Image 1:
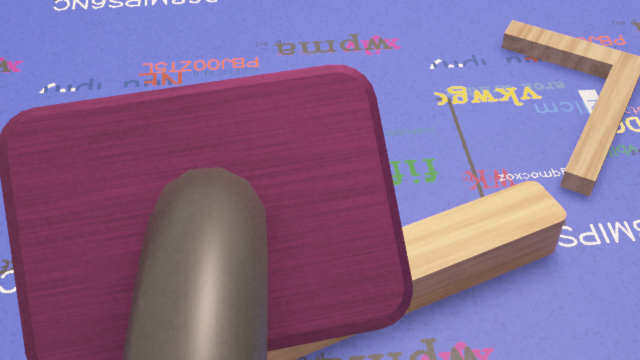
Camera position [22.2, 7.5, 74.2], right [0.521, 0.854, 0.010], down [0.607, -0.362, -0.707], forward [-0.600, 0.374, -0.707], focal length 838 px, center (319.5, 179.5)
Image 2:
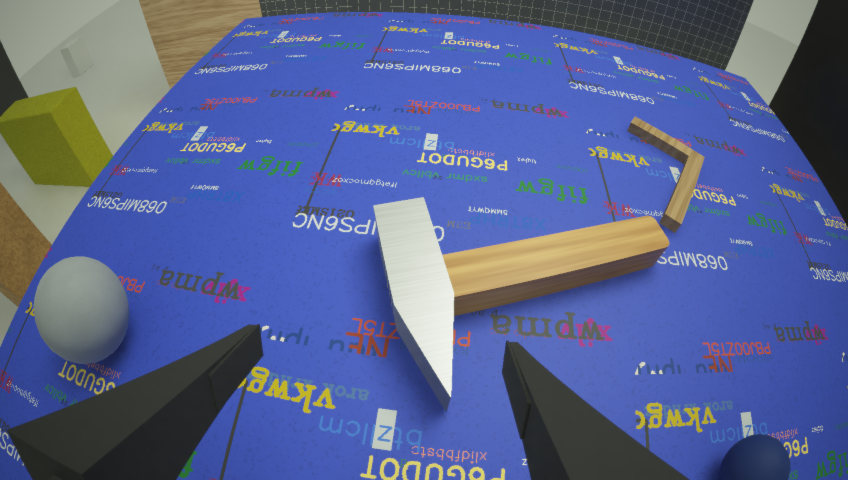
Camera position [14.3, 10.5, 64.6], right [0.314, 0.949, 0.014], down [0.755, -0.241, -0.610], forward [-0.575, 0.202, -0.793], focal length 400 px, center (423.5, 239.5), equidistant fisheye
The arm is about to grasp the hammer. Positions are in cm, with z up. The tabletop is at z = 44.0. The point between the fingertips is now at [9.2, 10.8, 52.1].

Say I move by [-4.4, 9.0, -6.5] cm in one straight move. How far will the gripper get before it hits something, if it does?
About 8.4 cm
